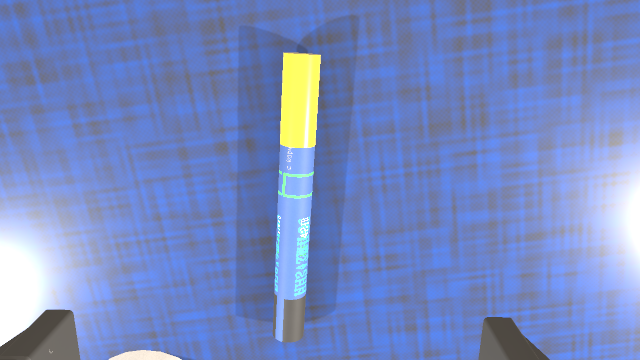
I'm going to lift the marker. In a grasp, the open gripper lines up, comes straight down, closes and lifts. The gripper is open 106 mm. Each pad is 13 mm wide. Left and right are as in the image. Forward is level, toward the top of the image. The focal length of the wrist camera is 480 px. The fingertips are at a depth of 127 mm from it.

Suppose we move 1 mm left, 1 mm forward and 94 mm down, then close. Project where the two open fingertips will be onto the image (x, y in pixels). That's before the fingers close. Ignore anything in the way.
(176, 209) and (411, 213)

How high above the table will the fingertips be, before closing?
20 mm

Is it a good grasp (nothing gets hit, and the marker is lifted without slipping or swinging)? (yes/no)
no
